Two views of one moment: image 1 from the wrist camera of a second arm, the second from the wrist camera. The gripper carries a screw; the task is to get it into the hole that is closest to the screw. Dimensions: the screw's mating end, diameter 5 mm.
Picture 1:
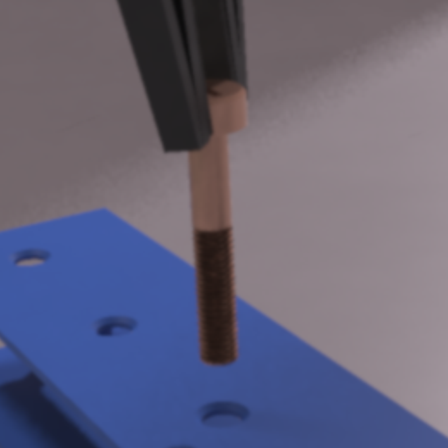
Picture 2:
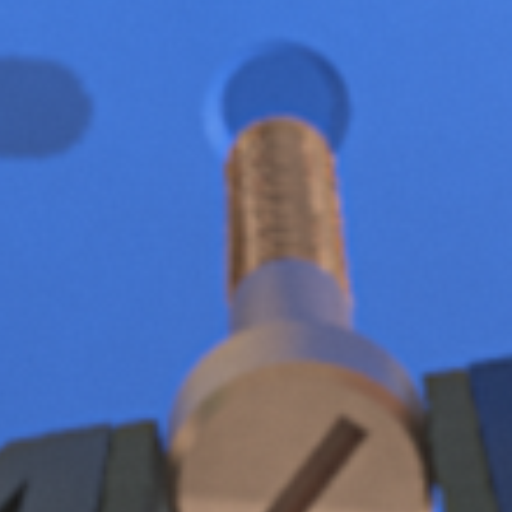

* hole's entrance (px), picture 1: (221, 414)
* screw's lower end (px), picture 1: (219, 358)
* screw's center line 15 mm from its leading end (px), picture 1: (213, 245)
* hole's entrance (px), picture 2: (277, 112)
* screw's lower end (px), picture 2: (279, 168)
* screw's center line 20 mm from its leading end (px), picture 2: (290, 336)
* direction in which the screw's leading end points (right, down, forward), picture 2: [-0.02, -0.50, 0.87]
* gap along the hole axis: 7.9 mm
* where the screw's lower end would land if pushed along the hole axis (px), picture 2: (275, 113)
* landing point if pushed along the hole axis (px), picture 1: (222, 414)

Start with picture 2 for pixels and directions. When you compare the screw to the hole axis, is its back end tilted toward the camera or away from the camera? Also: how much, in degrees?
0°

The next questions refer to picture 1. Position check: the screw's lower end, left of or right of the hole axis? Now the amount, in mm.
0.0 mm
